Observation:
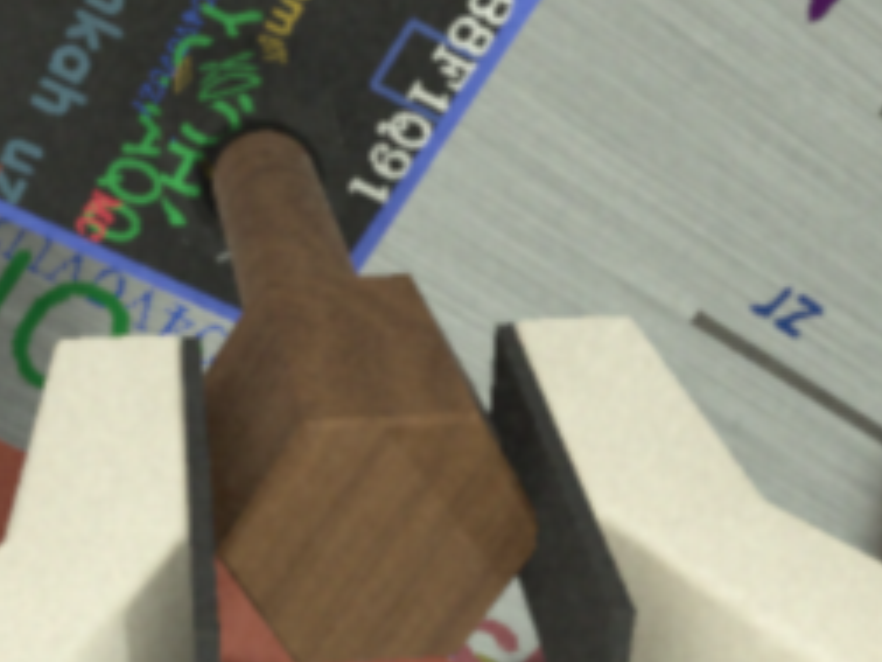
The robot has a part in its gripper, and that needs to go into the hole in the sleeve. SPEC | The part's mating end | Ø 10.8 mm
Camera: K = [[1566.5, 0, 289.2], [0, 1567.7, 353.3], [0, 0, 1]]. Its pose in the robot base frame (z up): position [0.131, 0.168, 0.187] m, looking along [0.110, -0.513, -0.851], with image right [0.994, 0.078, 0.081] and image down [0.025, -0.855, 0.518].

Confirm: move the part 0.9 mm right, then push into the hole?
Not yet. That move goes the wrong way. Tilt the part's back end 4° left and 3° away from the camera, pivoting on its leading end. Shift the part 0.9 mm left. Then guide it straight in.

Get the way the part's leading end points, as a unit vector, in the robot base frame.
[-0.05, -0.07, -1.00]

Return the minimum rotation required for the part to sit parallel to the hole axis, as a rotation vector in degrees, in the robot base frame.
[4, -3, 0]

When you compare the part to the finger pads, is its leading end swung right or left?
Left

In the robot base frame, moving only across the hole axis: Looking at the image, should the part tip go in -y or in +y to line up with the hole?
-y
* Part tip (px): (263, 179)
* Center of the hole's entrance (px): (256, 183)
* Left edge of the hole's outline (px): (198, 191)
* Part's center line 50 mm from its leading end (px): (339, 409)
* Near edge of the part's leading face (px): (256, 132)
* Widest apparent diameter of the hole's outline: 117 px
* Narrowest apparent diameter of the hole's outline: 106 px
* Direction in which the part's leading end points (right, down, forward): [-0.13, -0.46, 0.88]

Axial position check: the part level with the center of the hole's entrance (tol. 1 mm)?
Yes
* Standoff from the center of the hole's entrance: 0.6 mm
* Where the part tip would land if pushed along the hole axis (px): (263, 177)
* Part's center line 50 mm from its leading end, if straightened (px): (305, 445)
